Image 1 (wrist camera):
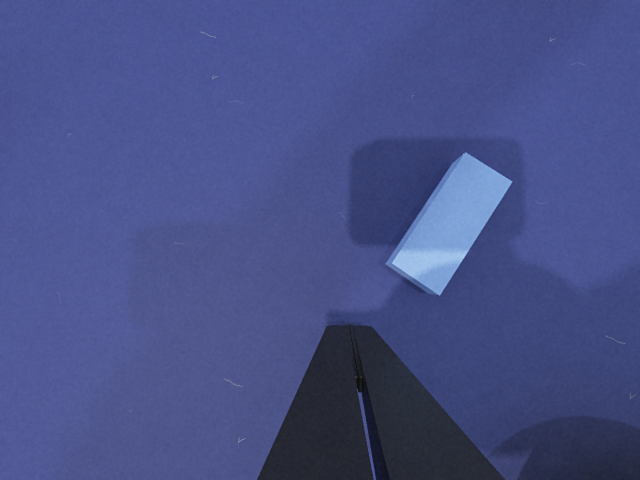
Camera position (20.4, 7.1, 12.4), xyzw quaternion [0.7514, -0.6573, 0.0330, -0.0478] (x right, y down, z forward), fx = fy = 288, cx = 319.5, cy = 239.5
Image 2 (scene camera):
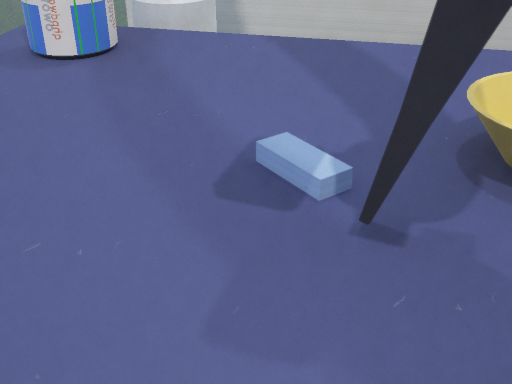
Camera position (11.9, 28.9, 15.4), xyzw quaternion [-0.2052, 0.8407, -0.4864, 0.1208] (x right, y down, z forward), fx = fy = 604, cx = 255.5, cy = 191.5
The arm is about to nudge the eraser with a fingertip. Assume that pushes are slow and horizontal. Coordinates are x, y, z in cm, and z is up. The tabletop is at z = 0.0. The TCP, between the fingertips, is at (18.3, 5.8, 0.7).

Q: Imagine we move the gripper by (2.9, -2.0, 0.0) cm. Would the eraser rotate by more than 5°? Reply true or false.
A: false

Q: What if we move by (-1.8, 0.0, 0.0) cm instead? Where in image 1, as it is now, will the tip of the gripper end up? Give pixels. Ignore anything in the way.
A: (342, 378)

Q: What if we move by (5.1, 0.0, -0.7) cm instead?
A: (361, 207)

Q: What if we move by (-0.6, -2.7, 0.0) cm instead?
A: (415, 356)
